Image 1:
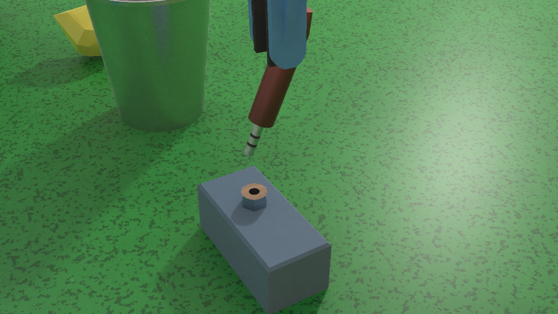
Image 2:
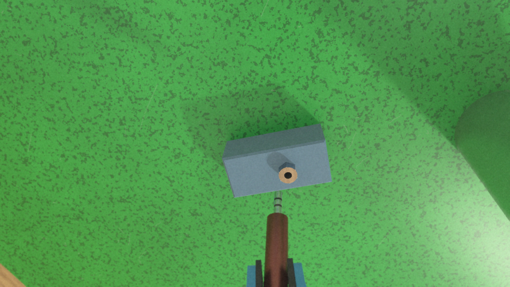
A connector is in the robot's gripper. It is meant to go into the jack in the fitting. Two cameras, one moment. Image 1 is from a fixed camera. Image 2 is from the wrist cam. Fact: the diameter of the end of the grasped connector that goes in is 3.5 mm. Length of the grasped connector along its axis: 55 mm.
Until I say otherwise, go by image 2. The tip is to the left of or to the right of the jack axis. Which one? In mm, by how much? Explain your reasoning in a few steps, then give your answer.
Tip at [278, 192], jack at [288, 175]
Gap along the axis ≈ 21.1 mm
Pushed straight in, it lands at [277, 169]
Its miss has a component of 9.8 px left
Scale that way ≈ 1.95 px/mm
Offset = 9.8 / 1.95 = 5.0 mm
Final answer: 5.0 mm left
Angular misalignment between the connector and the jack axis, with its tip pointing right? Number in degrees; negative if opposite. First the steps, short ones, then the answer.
Tip at [278, 192]
30 mm back along its center line: [276, 253]
If it were straight, that would be at [278, 236]
The difference has a component of 3.2 px left
At about 2.59 px/mm, that's 3.2 / 2.59 = 1.2 mm
Its tail end leans asin(1.2 / 30) = 2° that way, so its tip points right
Final answer: +2
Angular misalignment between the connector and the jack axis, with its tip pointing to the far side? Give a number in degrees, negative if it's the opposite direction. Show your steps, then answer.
Tip at [278, 192]
30 mm back along its center line: [276, 253]
If it were straight, that would be at [278, 236]
The difference has a component of 20.1 px to the far side
At about 2.01 px/mm, that's 20.1 / 2.01 = 10.0 mm
Its tail end leans asin(10.0 / 30) = 19° that way, so its tip points to the near side
Final answer: -19
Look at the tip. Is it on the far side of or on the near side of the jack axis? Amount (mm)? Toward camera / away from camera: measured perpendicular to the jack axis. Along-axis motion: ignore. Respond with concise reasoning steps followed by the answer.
Image 2: tip at [278, 192], jack at [288, 175]
Image 1: tip at [247, 154], jack at [254, 191]
Let g be the gap along the axis, d the offset away from image 2's camera, and s the offset to the right in image 2
s ≈ -5.0 mm
In image 2 it looks 7.3 mm out along the axis: 0.51 g + 0.86 d + 0.02 s = 7.3
In image 1 it looks 12.7 mm out along the axis: 0.78 g + 0.21 d + 0.59 s = 12.7
Solving: g = 21.1 mm, d = -3.9 mm
Final answer: 3.9 mm to the near side
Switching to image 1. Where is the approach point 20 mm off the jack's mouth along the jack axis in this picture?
[253, 147]
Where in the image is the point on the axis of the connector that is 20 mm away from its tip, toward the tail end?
[266, 105]
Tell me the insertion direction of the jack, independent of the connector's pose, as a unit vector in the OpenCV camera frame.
[-0.01, 0.81, 0.58]
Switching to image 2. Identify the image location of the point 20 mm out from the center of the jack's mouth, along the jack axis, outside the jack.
[289, 197]
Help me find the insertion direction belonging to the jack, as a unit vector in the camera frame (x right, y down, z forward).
[0.05, -0.43, 0.90]
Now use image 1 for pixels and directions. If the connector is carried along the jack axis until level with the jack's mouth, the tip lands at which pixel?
[248, 202]
